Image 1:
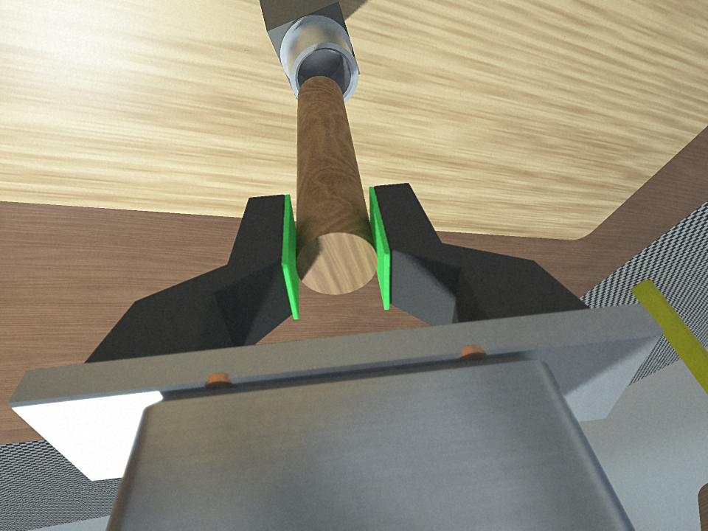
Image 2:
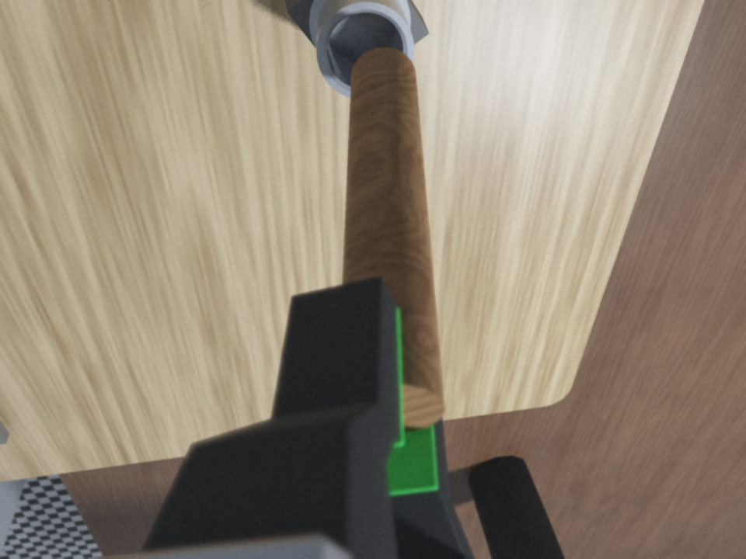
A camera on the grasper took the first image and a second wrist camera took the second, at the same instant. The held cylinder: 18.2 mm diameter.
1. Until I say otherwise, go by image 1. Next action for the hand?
Swing the held cylinder's tail end 4° right and 8° away from the camera, pivoting on its tip. Shift the held cylinder 4.5 mm right and 2.1 mm towards the camera. Then slide it straight in.
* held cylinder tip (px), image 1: [320, 99]
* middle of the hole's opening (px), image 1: [325, 78]
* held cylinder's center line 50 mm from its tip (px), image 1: [326, 158]
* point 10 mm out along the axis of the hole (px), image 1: [329, 89]
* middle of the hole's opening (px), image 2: [365, 53]
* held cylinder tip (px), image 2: [383, 77]
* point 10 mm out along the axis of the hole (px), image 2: [368, 68]
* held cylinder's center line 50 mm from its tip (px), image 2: [386, 201]
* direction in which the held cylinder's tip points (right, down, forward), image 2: [0.00, -0.78, 0.63]
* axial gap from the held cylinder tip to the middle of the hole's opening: 10.8 mm
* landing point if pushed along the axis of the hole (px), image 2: [380, 62]
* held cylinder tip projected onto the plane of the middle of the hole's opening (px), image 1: [316, 87]
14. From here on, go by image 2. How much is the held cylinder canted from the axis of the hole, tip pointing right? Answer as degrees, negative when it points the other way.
+6
